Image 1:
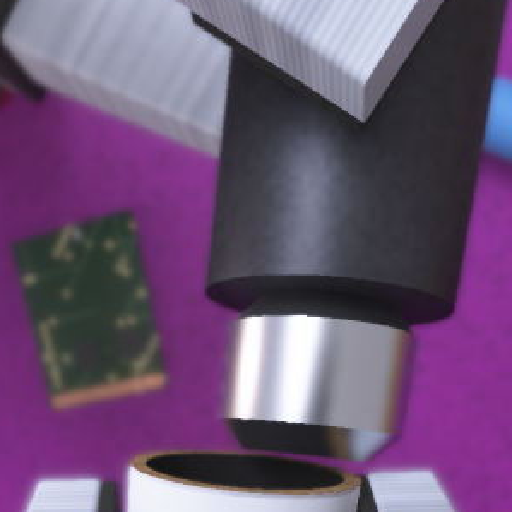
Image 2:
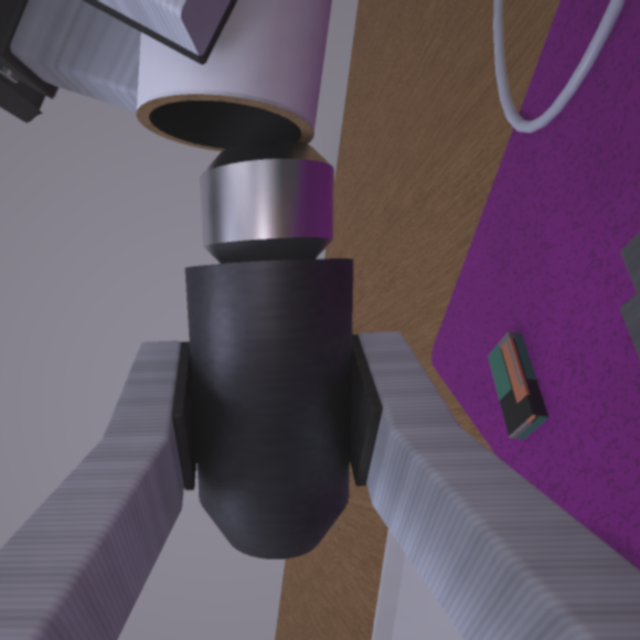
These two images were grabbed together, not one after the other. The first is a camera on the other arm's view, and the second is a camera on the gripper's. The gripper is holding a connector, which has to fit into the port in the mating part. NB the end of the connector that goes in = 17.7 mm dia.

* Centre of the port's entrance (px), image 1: [244, 469]
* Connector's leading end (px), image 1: [305, 456]
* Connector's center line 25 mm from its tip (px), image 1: [344, 178]
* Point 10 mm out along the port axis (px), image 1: [255, 357]
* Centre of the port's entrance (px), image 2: [225, 128]
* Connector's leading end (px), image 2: [265, 153]
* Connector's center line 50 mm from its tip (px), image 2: [272, 502]
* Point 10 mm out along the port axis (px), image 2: [217, 216]
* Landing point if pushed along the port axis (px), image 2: [266, 144]
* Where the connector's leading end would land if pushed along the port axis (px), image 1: [303, 466]
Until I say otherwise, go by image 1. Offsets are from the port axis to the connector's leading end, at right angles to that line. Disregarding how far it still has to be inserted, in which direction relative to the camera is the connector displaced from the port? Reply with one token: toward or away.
away
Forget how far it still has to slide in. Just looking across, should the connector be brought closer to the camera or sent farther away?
closer
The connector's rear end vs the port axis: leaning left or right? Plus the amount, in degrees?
Right, 1°
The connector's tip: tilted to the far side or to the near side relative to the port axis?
Near side
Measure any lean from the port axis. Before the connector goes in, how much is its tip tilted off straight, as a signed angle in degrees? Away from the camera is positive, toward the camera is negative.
-9°
